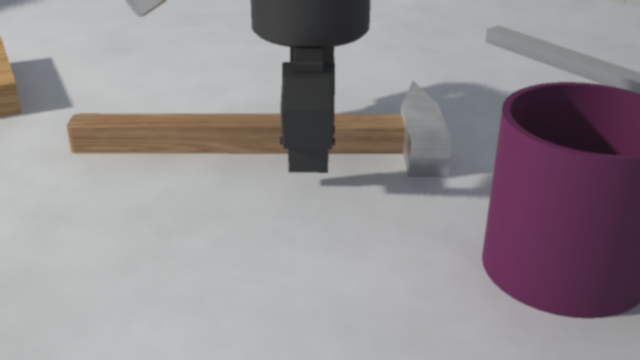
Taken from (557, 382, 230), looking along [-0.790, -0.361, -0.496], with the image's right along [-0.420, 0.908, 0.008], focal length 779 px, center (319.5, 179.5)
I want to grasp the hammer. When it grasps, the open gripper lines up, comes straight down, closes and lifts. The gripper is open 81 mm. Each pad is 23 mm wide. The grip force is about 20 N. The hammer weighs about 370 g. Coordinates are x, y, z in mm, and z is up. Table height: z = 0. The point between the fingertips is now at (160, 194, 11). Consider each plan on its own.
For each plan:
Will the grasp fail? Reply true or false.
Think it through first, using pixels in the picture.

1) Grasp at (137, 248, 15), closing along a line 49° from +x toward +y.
Open fingertips: (374, 107) and (438, 160)
Their height above the table: 15 mm
Way in: clear.
The fingers overlap it by 9 mm from their tips.
Width at the pads: 64 mm
Once gripped, the pads press on it about 10° from head-on.
Weight: about 370 g
Center of mass: (397, 132), 14 mm horizontally from the middle of where it's gripped
The pads can hold that.
Answer: false

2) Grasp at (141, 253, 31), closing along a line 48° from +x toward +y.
Open fingertips: (380, 88) and (446, 140)
Their height above the table: 31 mm
Way in: clear.
Between the pads: nothing. They close 7 mm short of it.
Answer: true

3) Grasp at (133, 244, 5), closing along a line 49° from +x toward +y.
Open fingertips: (370, 117) and (432, 170)
Their height above the table: 5 mm
Way in: a finger hits the hammer at (440, 142).
Answer: true

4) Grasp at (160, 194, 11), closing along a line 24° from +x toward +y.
Open fingertips: (308, 166) and (311, 108)
Their height above the table: 11 mm
Way in: clear.
The fingers overlap it by 7 mm from their tips.
Width at the pads: 23 mm
Once gripped, the pads press on it head-on.
Weight: about 370 g
Center of mass: (397, 132), 56 mm horizontally from the middle of where it's gripped
The pads can hold that.
Answer: false

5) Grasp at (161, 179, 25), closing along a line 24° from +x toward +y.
Open fingertips: (284, 140) and (291, 86)
Their height above the table: 25 mm
Way in: clear.
Between the pads: nothing. They close 8 mm short of it.
Answer: true

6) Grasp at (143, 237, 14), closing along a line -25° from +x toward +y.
Open fingertips: (335, 154) and (428, 117)
Their height above the table: 14 mm
Way in: a finger hits the hammer at (417, 97).
Answer: true
